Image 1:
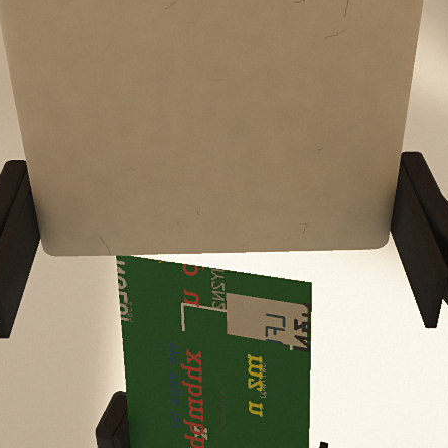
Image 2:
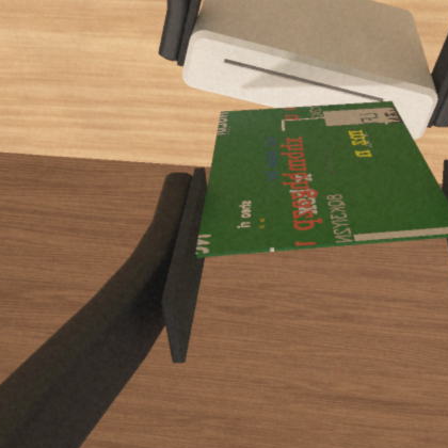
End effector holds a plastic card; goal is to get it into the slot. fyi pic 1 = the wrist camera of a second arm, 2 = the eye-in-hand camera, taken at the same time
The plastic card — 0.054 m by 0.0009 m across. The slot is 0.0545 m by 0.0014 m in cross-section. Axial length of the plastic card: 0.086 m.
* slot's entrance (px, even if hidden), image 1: (203, 236)
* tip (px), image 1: (209, 267)
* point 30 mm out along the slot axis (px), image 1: (206, 319)
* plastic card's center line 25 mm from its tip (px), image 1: (212, 348)
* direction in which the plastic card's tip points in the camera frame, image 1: [-0.02, -0.96, -0.28]
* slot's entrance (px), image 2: (305, 81)
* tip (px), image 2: (307, 107)
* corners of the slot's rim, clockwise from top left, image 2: (227, 59), (381, 98), (380, 101), (226, 63)
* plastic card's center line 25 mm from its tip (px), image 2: (312, 135)
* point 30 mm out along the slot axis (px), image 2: (304, 131)
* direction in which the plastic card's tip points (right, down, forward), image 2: [-0.11, -0.29, 0.95]
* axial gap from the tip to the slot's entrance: 13 mm
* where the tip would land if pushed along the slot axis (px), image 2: (307, 87)
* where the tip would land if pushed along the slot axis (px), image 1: (208, 230)

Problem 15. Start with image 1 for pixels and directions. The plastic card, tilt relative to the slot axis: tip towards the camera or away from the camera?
away

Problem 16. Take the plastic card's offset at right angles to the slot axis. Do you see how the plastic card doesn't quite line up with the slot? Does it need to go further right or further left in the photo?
It needs to go further left.

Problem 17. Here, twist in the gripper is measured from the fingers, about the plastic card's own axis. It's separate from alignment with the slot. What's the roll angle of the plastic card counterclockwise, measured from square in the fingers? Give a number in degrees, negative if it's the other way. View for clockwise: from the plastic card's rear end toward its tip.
0

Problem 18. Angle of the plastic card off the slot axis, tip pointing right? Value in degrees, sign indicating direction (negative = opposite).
0

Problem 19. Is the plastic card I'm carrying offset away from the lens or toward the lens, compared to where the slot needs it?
It's offset away from the lens.

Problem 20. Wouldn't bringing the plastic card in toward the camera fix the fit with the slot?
Yes

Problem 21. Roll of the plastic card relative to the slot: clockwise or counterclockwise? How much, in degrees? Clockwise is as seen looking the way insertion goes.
18° counterclockwise

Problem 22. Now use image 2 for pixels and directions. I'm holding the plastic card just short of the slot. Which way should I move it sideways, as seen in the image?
Left.
